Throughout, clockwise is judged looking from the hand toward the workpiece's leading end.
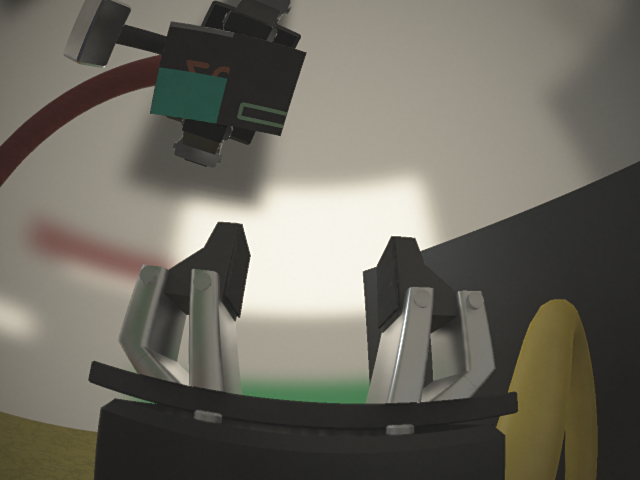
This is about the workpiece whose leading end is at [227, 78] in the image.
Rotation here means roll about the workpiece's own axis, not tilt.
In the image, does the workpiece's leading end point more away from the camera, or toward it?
Toward
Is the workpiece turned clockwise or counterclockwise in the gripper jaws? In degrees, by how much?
8 degrees clockwise
